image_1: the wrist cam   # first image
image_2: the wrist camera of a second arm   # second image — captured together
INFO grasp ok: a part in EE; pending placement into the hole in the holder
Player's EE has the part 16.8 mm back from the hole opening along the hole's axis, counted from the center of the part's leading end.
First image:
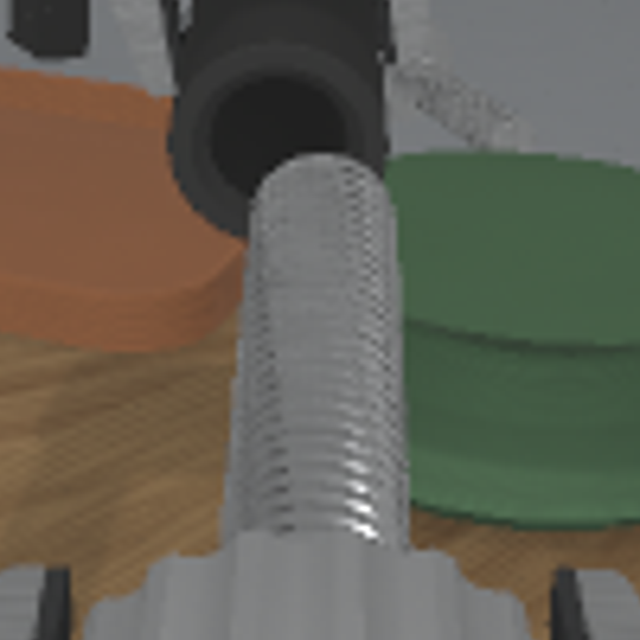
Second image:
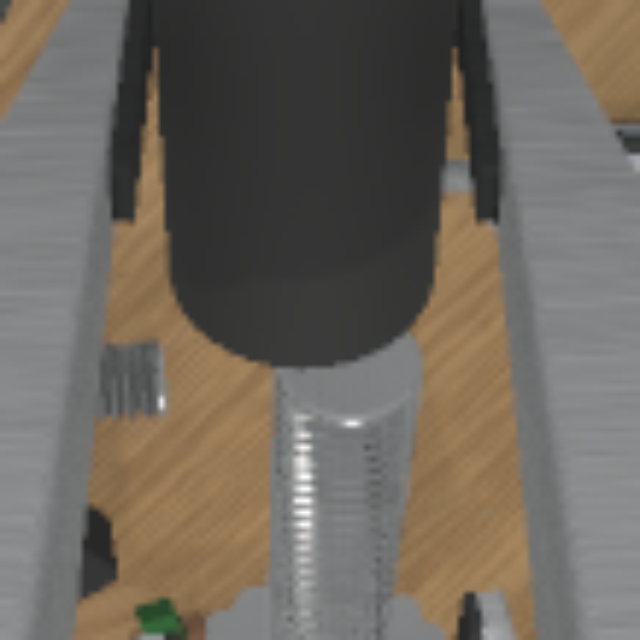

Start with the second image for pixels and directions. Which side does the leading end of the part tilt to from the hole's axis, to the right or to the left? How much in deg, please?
right, 1°
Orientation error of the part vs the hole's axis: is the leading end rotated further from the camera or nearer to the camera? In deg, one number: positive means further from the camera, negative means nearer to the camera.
-2
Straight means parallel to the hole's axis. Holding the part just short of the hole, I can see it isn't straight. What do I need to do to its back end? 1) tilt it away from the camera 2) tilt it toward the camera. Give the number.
2
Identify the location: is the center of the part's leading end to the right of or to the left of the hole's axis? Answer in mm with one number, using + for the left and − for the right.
-5.0
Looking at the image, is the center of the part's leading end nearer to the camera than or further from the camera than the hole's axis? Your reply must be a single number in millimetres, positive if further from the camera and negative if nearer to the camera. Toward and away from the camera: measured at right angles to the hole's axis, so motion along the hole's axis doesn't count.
1.6
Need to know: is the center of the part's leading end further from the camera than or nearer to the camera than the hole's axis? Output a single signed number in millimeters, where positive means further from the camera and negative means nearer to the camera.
1.6
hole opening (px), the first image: (278, 148)
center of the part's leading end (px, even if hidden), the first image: (322, 216)
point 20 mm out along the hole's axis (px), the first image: (274, 223)
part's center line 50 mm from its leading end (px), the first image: (317, 486)
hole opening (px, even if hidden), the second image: (302, 266)
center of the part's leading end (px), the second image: (349, 358)
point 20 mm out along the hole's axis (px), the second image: (300, 387)
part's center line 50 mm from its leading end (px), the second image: (331, 582)
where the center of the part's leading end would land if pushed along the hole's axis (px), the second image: (353, 255)
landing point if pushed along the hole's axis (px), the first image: (322, 153)
